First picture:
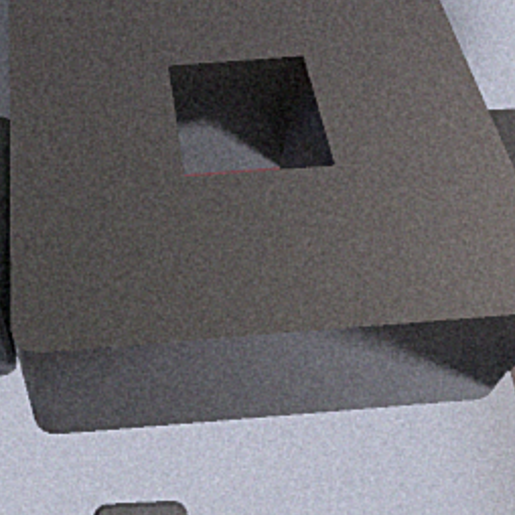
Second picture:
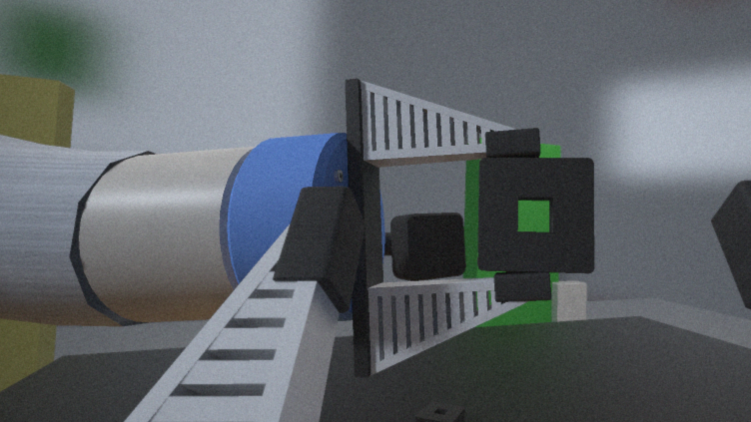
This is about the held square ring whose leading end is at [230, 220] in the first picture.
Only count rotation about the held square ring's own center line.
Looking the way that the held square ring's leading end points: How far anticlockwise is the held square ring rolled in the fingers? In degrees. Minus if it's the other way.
4
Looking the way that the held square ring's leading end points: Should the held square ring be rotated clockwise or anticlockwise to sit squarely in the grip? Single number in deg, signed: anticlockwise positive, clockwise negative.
-4
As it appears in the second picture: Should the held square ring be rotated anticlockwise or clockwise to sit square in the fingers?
anticlockwise
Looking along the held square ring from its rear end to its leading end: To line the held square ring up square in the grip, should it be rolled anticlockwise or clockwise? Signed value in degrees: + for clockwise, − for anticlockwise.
4
